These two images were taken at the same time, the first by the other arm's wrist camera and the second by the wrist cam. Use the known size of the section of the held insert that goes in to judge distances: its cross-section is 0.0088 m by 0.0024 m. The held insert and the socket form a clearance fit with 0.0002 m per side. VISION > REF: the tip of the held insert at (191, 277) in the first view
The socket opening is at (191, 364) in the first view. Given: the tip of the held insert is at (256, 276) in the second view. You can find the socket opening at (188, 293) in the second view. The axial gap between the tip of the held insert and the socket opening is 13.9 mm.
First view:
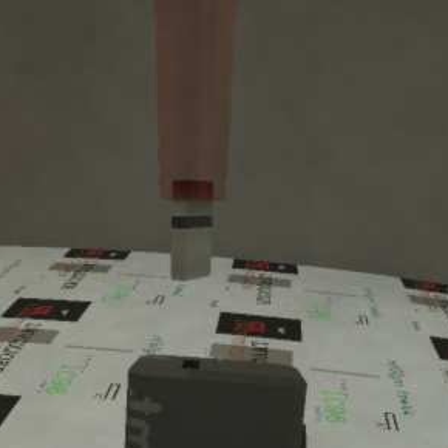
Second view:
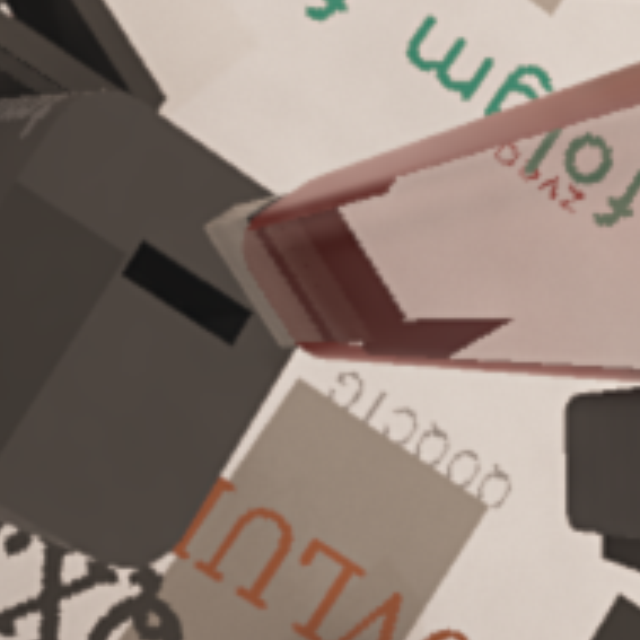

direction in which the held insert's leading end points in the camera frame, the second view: [-0.54, 0.07, 0.84]
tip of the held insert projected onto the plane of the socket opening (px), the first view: (185, 365)
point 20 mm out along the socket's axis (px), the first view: (199, 239)
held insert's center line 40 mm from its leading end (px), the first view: (196, 24)

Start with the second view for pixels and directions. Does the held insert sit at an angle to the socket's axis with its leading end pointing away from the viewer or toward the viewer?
away
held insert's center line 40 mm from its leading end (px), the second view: (549, 235)

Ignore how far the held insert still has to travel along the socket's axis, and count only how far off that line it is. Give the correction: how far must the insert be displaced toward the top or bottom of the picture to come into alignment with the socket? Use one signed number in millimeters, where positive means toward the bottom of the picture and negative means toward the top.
+1.5 mm
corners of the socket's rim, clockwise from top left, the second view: (143, 239), (253, 312), (231, 347), (120, 274)

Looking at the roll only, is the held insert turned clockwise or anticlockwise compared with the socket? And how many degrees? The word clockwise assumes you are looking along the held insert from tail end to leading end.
clockwise, 24.8°

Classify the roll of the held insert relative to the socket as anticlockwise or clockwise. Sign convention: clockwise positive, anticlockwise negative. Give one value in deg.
24.8

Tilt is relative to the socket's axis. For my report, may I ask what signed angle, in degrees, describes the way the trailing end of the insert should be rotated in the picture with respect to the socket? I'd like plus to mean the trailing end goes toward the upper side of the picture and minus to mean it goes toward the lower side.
-4.4°

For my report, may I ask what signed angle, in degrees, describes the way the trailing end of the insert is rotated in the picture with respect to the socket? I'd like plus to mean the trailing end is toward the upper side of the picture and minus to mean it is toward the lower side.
+4.4°
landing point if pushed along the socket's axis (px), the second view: (172, 268)

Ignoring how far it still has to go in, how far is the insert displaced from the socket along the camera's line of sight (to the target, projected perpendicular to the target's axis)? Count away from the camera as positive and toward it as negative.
-1.3 mm

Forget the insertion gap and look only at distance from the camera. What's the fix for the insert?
Move it away from the camera.
